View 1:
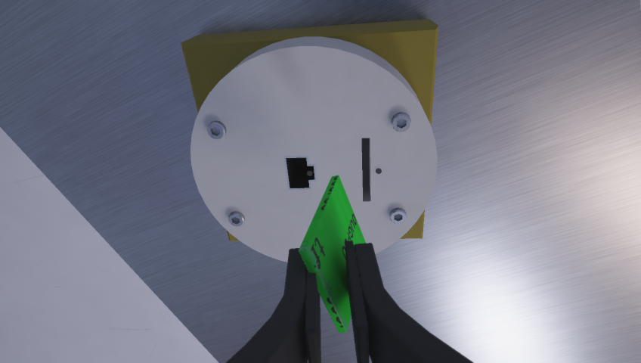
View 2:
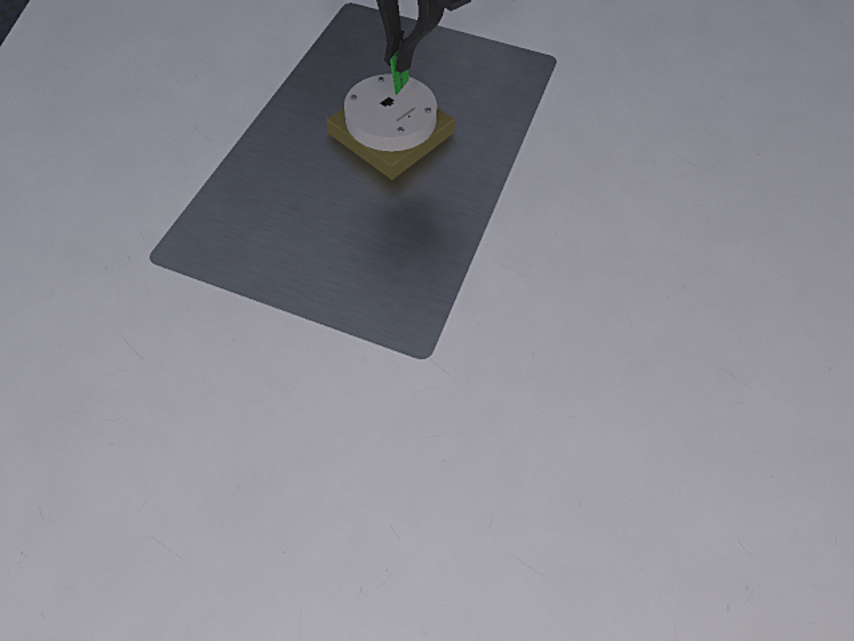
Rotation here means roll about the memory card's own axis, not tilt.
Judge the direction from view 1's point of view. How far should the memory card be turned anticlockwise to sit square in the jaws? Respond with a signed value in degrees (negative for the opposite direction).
-17.5
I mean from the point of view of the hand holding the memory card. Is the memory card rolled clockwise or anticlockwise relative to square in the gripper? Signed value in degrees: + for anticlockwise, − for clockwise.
17.5
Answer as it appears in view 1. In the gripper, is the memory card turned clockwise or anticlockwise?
Anticlockwise
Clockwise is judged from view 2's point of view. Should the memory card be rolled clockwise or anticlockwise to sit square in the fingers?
Clockwise
